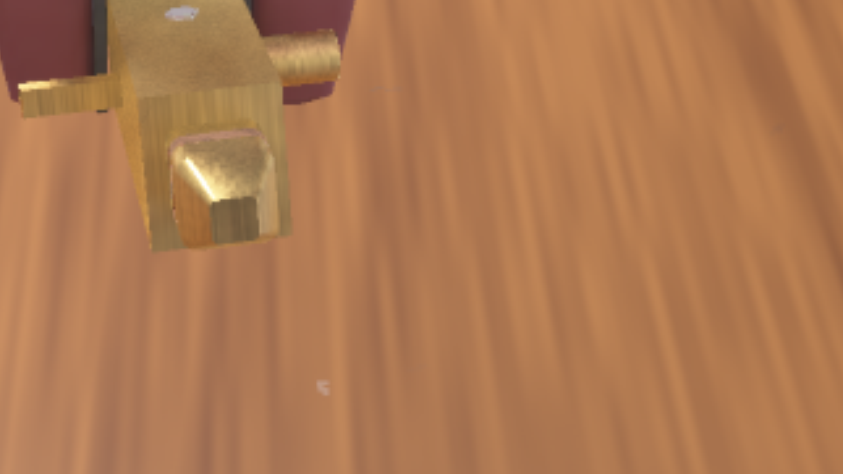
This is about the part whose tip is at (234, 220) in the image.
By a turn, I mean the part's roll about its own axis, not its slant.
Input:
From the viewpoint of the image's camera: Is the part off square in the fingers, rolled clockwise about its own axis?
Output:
No
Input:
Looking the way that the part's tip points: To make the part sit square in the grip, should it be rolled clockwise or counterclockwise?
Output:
Counterclockwise
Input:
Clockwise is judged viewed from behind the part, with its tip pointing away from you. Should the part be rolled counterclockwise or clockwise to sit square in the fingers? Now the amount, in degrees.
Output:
Counterclockwise, 4.5°
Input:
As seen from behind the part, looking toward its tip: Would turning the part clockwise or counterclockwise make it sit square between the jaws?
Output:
Counterclockwise
